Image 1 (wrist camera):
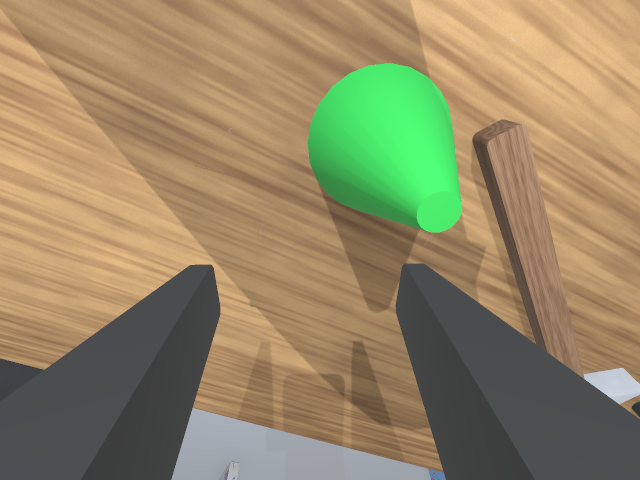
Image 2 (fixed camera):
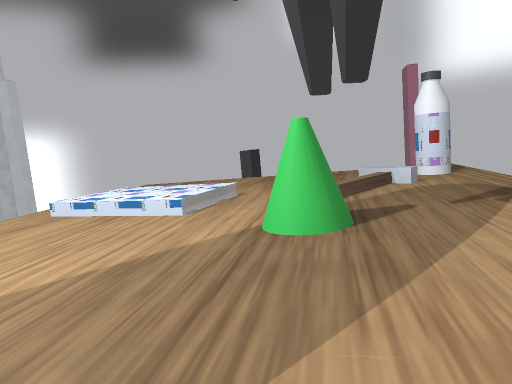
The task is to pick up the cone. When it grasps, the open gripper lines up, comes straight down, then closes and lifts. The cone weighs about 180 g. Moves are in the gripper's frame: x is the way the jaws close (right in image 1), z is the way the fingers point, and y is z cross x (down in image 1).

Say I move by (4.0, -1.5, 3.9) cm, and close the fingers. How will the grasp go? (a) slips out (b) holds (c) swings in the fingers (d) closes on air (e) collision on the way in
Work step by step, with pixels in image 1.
Open fingertips: (347, 190) and (483, 190)
Their height above the table: 7.2 cm
Way in: clear.
The fingers overlap it by 2.2 cm from their tips.
Width at the pads: 2.9 cm
Once gripped, the pads press on it about 20° from head-on.
Weight: about 180 g
Center of mass: (391, 158), 0.1 cm horizontally from the middle of where it's gripped
The pads can hold that.
Answer: b

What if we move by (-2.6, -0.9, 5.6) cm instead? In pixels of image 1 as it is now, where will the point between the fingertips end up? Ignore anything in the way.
(246, 187)

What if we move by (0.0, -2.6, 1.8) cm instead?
(308, 177)
